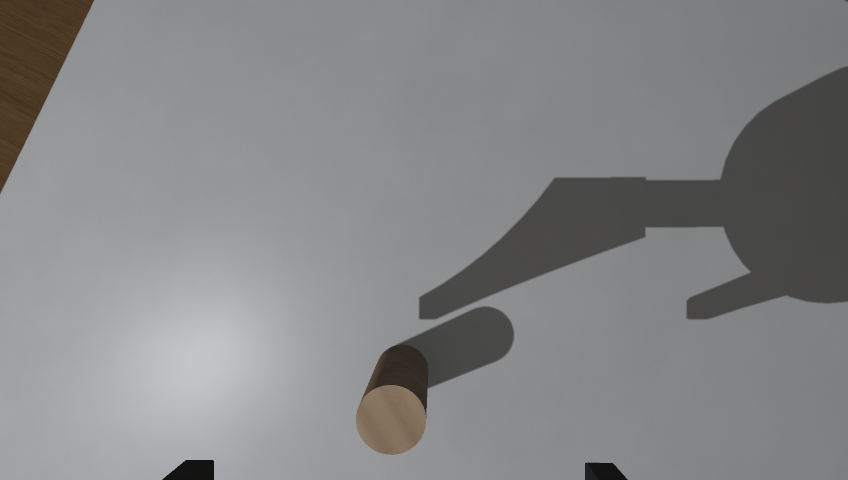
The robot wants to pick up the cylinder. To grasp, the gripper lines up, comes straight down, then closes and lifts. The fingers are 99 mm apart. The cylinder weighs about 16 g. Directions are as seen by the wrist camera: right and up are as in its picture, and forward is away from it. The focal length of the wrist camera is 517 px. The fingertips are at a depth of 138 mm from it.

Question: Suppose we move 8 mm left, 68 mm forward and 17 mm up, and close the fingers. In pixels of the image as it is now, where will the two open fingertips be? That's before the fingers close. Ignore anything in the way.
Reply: (263, 353) and (512, 354)

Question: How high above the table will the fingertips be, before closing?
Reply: 31 mm

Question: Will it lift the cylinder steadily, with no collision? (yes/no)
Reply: no

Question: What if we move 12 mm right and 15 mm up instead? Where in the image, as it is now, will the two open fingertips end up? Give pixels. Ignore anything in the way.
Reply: (260, 418) and (632, 420)

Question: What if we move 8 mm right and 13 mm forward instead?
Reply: (258, 453) and (598, 455)

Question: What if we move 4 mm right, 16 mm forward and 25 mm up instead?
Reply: (247, 366) and (581, 367)

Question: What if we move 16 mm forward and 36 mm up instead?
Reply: (235, 329) and (568, 330)

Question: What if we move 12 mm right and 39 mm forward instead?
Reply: (295, 422) and (585, 423)

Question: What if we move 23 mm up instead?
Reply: (214, 388) and (584, 389)
